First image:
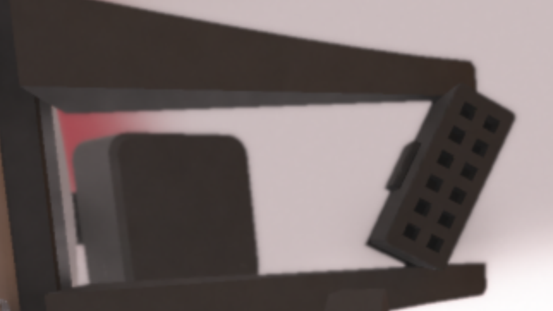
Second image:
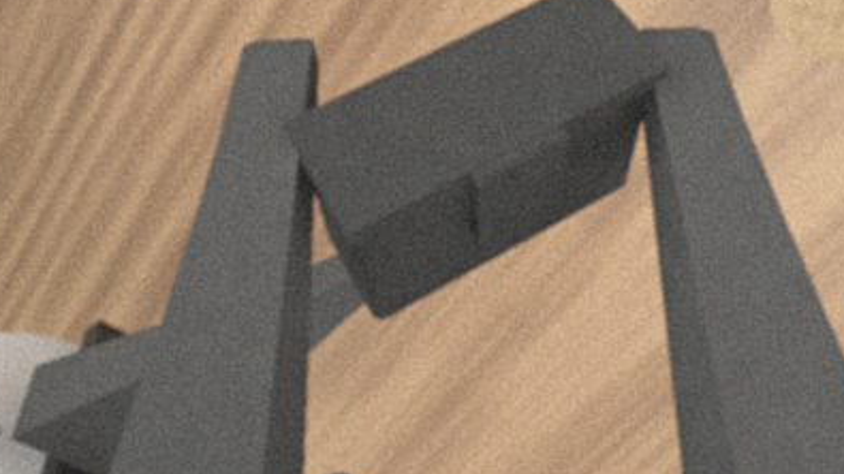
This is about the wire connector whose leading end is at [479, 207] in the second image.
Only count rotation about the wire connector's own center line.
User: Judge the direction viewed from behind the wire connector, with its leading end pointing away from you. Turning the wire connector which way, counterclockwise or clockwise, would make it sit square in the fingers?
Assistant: clockwise

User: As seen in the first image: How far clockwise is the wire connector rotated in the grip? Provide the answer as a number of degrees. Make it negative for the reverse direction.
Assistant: 29
